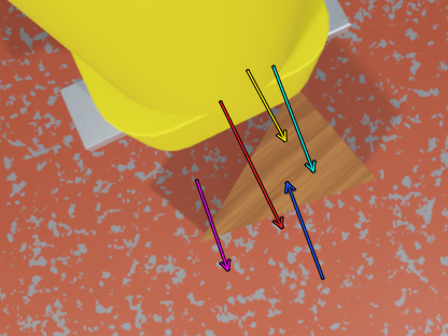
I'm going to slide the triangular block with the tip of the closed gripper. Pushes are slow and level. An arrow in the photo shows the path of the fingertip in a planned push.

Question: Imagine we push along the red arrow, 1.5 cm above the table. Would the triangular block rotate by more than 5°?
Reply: Yes.

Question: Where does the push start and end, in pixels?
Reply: From (220, 101) to (281, 227)
